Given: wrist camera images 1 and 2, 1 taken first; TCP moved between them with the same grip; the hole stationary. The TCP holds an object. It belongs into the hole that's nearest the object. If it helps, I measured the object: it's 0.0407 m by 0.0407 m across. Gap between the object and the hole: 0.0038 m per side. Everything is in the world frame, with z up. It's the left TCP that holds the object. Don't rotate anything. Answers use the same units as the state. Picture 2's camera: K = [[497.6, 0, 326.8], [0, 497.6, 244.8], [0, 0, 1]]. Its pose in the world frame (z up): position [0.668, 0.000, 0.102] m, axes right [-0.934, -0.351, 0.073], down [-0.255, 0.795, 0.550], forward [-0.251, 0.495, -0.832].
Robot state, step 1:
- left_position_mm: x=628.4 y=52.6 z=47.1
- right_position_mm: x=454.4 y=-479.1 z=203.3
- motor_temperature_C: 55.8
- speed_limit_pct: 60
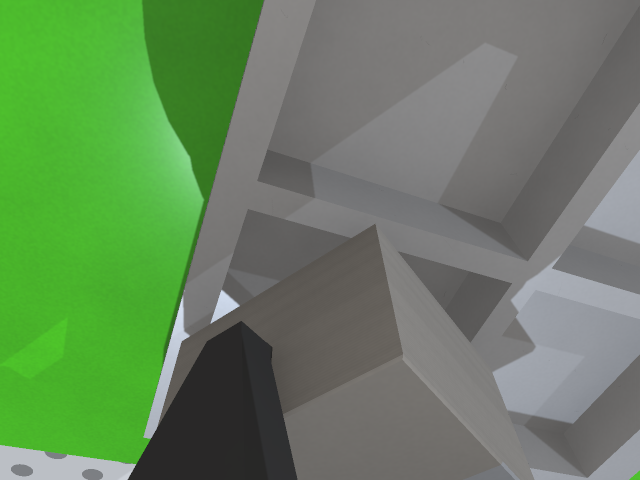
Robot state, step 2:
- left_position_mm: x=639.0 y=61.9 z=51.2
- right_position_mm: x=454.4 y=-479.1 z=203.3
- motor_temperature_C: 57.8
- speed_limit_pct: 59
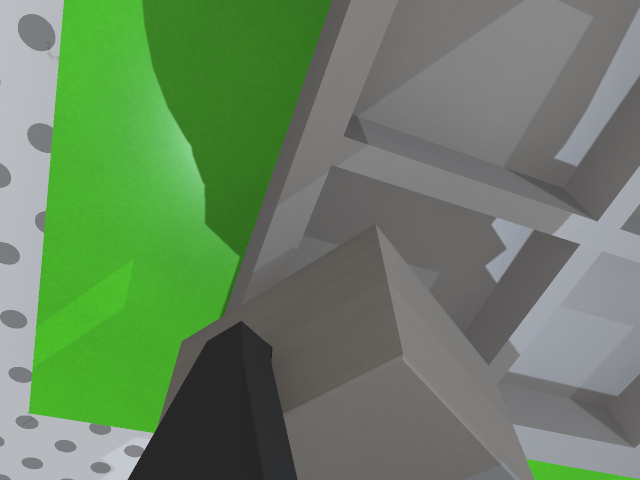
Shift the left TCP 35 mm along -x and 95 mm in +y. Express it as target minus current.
x=-35.0 y=95.0 z=0.0
